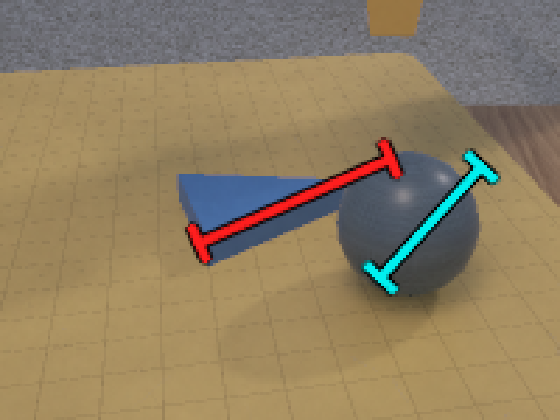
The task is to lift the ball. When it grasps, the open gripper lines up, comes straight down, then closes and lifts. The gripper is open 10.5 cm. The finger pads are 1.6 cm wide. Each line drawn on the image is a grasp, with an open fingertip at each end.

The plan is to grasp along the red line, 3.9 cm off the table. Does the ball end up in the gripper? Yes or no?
No
